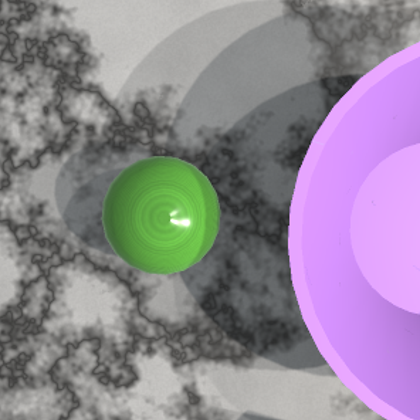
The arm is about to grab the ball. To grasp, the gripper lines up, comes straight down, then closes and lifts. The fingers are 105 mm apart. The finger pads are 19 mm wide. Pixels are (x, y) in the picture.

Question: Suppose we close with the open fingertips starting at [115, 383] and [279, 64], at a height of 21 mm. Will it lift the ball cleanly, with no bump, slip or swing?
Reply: Yes
